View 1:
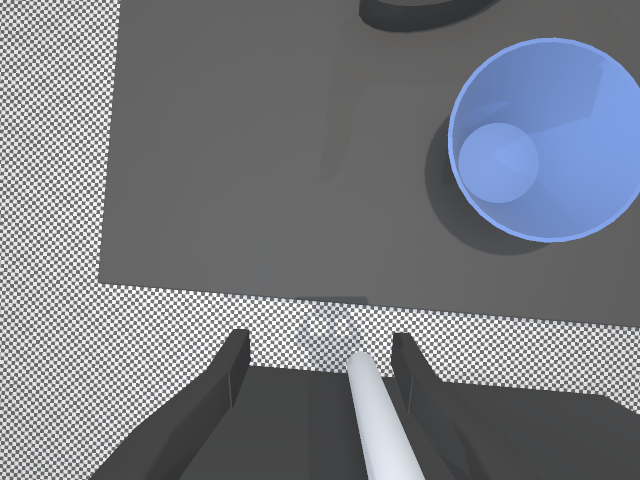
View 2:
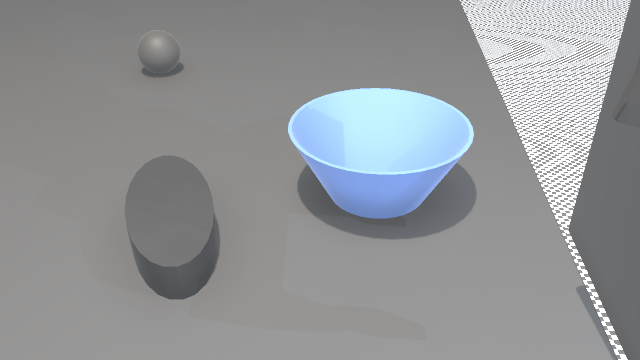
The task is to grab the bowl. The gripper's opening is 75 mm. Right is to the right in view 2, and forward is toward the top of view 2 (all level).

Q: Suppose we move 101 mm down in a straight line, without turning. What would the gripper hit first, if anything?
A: Nothing
